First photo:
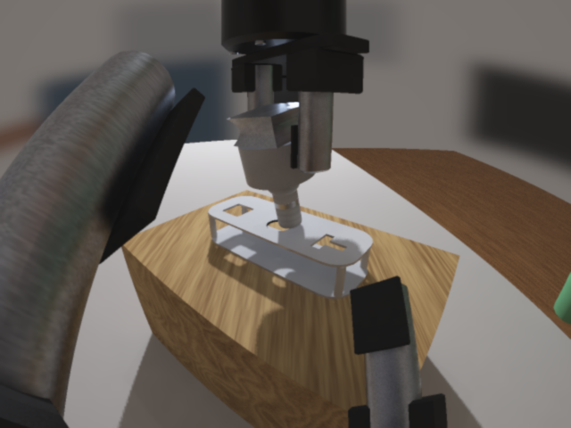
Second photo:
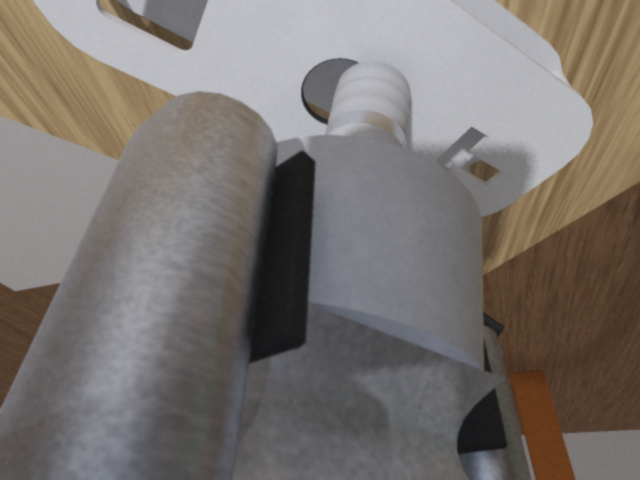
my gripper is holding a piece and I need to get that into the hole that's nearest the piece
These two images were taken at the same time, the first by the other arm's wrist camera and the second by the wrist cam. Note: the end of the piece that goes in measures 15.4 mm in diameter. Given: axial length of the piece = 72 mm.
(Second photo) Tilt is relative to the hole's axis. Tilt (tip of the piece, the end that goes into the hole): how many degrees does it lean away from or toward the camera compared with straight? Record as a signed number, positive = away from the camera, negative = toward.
-5.9°
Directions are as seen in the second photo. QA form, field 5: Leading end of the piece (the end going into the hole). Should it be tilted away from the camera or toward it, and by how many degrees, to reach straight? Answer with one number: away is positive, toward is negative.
5.9°
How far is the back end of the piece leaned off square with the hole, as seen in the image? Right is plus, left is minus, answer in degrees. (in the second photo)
-9.5°
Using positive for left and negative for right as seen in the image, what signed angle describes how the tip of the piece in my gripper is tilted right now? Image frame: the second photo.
-9.5°
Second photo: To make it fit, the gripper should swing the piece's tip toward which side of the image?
Left
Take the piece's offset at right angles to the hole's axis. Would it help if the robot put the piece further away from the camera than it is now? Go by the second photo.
Yes
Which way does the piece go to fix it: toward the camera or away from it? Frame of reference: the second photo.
Away from the camera, 1.1 mm.
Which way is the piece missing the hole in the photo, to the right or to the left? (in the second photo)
It's missing it to the right.
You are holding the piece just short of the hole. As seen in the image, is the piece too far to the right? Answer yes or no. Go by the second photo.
Yes
